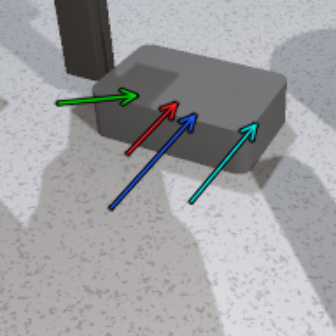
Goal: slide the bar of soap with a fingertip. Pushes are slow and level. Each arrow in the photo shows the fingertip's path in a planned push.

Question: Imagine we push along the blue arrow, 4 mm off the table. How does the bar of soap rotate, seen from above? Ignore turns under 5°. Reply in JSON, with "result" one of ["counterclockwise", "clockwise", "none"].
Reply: {"result": "none"}
